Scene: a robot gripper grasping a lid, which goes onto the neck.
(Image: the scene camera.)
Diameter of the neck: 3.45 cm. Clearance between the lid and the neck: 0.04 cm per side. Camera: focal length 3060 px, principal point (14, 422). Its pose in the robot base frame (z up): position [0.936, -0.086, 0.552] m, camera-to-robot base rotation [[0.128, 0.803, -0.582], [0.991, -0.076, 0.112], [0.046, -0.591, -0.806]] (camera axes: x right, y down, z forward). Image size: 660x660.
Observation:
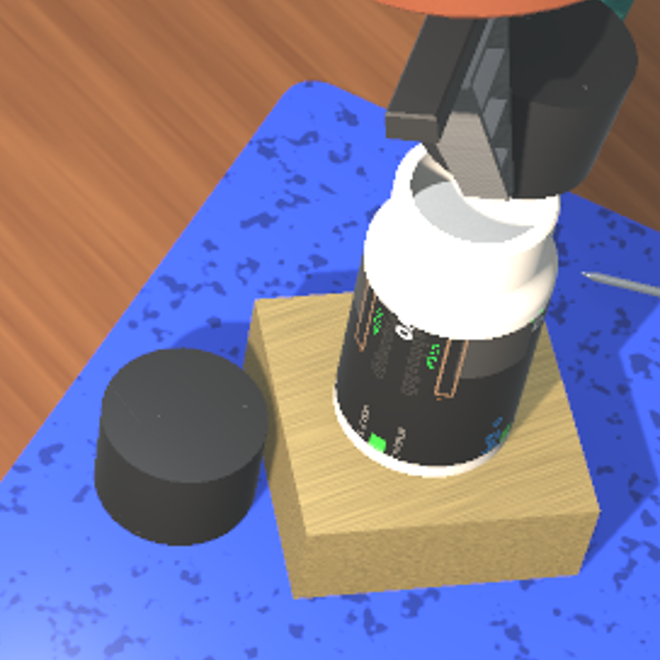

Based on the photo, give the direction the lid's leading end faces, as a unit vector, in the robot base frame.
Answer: [0.05, -0.15, -0.99]
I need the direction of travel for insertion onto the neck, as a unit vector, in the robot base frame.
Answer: [0.00, 0.00, -1.00]
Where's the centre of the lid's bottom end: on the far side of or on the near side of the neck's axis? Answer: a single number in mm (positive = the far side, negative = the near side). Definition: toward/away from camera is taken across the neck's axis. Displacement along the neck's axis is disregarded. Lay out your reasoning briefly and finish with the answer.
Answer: Leading end at (502, 131), neck at (478, 191)
Gap along the axis ≈ 27.2 mm
Pushed straight on, it lands at (479, 219)
Its miss has a component of 27.3 px to the near side
Scale that way ≈ 3.63 px/mm
Offset = 27.3 / 3.63 = 7.5 mm
Final answer: -7.5
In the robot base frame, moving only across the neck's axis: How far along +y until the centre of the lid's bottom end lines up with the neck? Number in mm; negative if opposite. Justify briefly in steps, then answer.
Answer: Move right ≈ -1.8 mm, along [0.40, 0.92, 0.00]
Move to the far side ≈ 7.5 mm, along [-0.92, 0.40, 0.00]
y: -1.8 × 0.92 + 7.5 × 0.4 = 1.3 mm
Final answer: 1.3
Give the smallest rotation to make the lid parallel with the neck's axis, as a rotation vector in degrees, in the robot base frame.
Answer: [8, 3, 0]
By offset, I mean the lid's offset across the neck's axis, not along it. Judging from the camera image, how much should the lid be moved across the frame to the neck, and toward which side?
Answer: 1.8 mm toward the left
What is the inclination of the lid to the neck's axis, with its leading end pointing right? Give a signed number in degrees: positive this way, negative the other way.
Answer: -7
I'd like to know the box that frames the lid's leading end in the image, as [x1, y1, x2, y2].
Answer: [411, 64, 594, 200]
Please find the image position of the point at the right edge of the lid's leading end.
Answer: (593, 161)
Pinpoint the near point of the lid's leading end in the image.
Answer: (487, 193)
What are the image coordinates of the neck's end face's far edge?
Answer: (493, 134)
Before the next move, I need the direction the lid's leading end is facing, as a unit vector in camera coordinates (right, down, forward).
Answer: [-0.18, 0.63, 0.75]
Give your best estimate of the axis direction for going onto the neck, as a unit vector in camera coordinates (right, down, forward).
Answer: [-0.05, 0.59, 0.81]
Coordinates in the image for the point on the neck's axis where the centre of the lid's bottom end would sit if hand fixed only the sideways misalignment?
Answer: (501, 102)
